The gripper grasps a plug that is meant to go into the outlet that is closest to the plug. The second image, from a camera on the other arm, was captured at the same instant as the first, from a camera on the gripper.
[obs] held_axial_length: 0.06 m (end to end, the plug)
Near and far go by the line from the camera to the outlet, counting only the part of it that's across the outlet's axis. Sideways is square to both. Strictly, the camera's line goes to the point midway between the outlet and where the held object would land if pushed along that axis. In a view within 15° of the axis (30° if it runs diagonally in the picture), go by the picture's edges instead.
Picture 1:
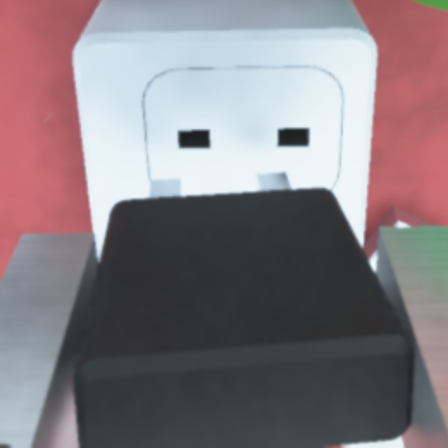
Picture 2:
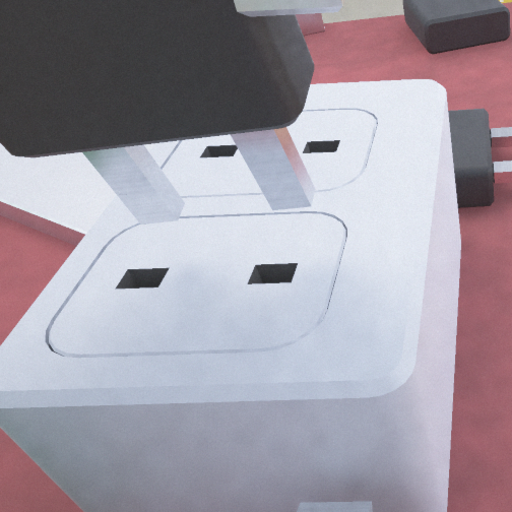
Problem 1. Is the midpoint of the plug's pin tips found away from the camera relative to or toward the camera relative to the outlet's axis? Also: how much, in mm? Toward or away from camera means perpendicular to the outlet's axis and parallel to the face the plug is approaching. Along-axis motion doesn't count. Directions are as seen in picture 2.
1 mm away
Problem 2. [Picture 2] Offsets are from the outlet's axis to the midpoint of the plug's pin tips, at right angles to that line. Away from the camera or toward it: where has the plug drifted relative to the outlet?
Away from it
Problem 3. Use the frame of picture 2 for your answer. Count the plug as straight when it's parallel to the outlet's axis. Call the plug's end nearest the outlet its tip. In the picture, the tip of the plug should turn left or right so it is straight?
left
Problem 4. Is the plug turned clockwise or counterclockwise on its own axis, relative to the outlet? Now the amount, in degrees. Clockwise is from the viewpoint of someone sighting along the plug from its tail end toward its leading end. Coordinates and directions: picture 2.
0°
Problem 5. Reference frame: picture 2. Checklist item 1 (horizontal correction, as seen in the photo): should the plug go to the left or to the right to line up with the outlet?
Left
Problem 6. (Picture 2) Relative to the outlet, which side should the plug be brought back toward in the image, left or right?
Left
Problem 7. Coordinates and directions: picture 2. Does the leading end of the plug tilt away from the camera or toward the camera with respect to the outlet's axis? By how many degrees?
6° away
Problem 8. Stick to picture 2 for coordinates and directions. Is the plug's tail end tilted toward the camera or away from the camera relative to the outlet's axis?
toward
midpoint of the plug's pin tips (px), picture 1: [218, 183]
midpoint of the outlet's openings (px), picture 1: [243, 138]
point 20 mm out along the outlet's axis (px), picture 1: [246, 193]
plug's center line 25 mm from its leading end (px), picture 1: [227, 248]
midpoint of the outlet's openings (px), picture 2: [207, 275]
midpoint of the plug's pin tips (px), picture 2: [229, 209]
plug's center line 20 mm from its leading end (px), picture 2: [162, 102]
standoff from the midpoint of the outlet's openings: 10 mm
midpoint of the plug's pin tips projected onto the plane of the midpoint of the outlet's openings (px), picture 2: [248, 256]
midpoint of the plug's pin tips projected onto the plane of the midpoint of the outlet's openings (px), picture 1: [219, 157]
